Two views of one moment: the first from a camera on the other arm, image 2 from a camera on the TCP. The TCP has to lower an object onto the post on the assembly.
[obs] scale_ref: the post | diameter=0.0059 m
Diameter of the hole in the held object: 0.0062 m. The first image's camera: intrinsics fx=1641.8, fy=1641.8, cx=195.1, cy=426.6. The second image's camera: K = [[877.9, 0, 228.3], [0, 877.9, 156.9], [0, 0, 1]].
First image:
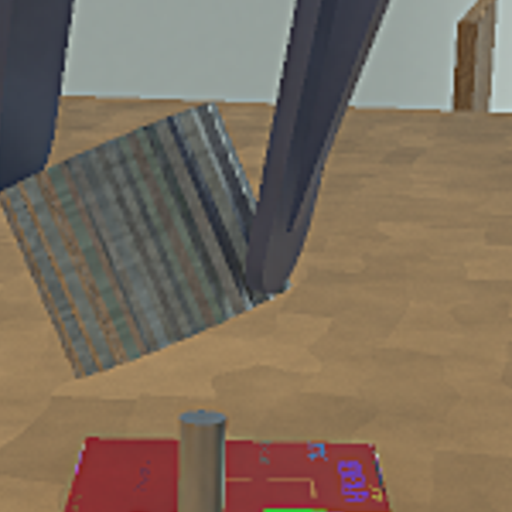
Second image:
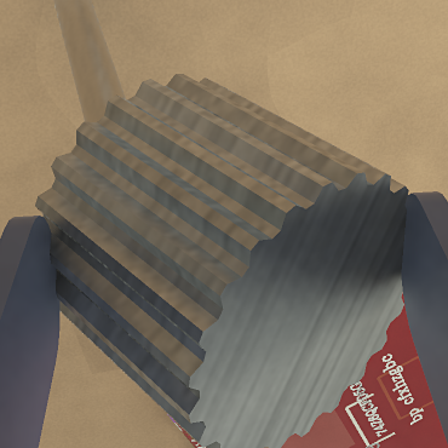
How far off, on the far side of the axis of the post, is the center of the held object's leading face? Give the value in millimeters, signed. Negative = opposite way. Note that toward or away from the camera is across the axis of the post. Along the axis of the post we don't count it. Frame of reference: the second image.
-3.3
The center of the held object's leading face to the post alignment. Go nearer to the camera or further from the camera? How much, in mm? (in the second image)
3.3 mm further
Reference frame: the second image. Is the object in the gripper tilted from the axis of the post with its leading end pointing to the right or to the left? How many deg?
26° left
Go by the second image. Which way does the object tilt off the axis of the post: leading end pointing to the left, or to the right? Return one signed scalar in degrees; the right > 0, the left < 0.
-26
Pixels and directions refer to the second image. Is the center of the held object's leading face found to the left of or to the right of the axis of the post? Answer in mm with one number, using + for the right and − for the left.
1.7
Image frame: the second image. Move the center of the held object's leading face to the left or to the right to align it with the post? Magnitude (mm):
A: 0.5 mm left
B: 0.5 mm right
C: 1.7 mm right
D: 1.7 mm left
D
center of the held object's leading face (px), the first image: [183, 331]
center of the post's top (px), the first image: [202, 417]
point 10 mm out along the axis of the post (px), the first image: [204, 340]
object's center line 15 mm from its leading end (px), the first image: [134, 217]
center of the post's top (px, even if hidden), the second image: [124, 170]
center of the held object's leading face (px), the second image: [150, 203]
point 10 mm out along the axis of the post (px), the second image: [139, 221]
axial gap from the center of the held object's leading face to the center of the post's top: 11.8 mm
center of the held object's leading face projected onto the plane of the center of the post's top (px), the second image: [131, 143]
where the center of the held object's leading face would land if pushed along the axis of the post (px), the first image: [182, 423]
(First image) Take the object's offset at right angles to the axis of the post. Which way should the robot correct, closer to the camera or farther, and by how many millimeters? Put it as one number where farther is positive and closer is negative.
+2.8 mm
